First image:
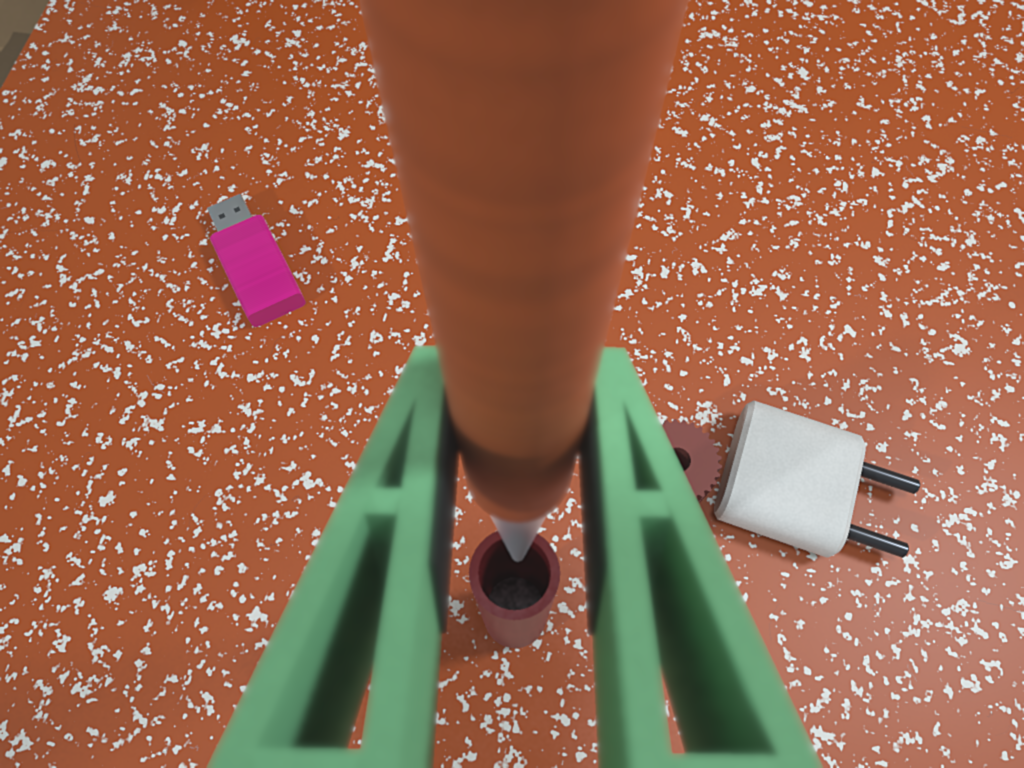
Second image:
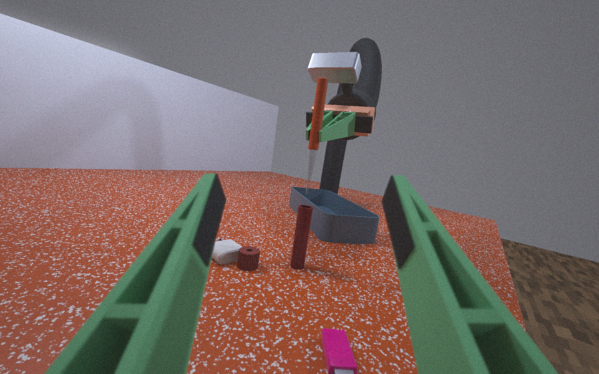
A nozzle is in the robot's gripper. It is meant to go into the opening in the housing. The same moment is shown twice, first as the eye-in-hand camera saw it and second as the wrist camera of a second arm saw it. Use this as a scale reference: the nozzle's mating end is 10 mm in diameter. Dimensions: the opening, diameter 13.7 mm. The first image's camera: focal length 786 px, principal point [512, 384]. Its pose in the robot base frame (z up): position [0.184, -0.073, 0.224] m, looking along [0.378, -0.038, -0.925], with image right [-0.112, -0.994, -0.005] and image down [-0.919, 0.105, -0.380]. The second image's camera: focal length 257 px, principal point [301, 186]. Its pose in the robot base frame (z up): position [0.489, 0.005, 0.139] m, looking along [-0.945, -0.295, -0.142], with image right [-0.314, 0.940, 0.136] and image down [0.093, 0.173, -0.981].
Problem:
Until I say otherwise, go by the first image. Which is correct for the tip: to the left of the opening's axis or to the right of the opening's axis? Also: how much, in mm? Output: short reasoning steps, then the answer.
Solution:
Tip at [517, 555], opening at [514, 572]
Gap along the axis ≈ 14.7 mm
Pushed straight in, it lands at [517, 569]
Its miss has a component of 3.2 px right
Scale that way ≈ 5.32 px/mm
Offset = 3.2 / 5.32 = 0.6 mm
So: Right, 0.6 mm
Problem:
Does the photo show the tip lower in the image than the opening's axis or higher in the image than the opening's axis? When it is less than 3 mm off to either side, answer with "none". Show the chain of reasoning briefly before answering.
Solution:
Tip at [517, 555], opening at [514, 572]
Gap along the axis ≈ 14.7 mm
Pushed straight in, it lands at [517, 569]
Its miss has a component of 3.2 px toward the top of the picture
Scale that way ≈ 5.4 px/mm
Offset = 3.2 / 5.4 = 0.6 mm
So: none
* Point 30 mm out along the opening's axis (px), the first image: [514, 541]
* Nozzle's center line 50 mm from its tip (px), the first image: [518, 475]
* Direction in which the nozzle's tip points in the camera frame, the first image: [0.01, 0.38, 0.92]
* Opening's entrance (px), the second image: [305, 206]
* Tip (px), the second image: [306, 194]
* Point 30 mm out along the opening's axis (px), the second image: [309, 181]
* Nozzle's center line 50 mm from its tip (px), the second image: [312, 150]
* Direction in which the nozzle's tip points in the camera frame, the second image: [-0.14, 0.98, 0.14]
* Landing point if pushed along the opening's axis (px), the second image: [304, 206]
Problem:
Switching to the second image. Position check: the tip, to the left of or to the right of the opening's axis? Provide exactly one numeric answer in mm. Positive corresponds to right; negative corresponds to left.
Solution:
-0.8
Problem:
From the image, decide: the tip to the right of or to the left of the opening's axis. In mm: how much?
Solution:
Left, 0.8 mm
